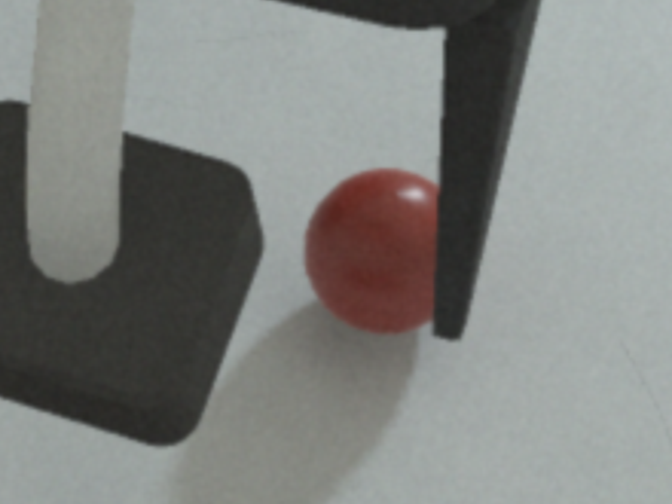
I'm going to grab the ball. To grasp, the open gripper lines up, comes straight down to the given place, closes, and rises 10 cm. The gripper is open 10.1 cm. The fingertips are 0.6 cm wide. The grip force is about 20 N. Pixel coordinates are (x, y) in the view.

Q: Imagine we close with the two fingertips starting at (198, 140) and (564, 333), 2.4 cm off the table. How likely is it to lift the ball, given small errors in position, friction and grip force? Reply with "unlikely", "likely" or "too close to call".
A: too close to call
